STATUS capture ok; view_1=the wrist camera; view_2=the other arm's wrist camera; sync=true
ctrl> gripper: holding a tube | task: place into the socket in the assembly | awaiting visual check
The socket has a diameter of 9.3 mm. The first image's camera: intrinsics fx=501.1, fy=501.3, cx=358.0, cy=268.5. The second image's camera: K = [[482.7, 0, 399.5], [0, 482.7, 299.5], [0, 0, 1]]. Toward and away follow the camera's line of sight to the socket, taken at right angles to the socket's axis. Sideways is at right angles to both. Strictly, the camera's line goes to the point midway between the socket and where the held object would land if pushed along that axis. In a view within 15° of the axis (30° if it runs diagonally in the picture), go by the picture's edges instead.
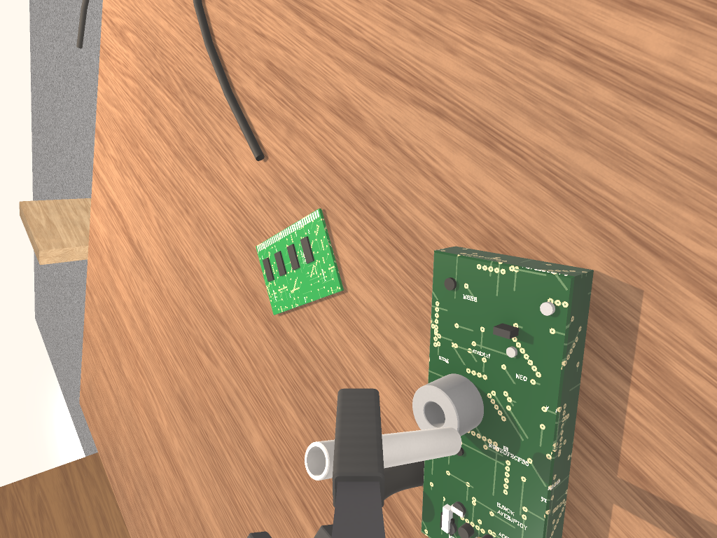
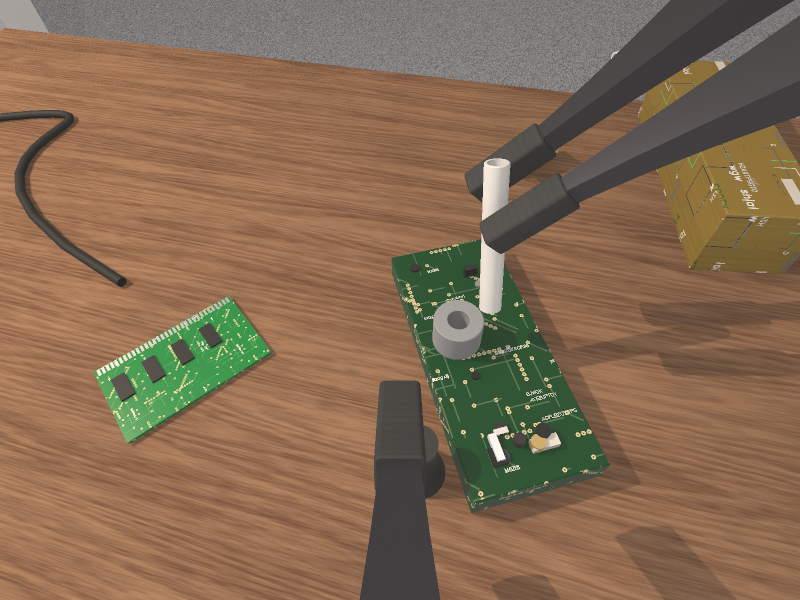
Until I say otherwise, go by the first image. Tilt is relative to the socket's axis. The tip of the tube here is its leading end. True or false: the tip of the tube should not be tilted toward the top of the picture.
False

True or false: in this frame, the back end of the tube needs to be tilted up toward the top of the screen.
False

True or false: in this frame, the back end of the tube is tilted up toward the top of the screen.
True

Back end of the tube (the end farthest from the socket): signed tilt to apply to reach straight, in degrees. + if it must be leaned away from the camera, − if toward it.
14.5°

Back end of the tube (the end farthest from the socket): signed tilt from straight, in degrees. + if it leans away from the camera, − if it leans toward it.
-14.5°

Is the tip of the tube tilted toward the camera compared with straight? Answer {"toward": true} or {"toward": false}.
{"toward": false}

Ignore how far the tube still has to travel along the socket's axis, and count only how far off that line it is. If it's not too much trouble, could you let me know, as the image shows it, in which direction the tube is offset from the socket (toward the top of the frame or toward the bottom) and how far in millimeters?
Toward the bottom of the frame, 9.7 mm

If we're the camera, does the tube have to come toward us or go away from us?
away from us

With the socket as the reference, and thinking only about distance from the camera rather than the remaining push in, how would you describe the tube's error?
Closer to the camera than the target

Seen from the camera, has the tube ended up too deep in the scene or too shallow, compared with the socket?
Too shallow
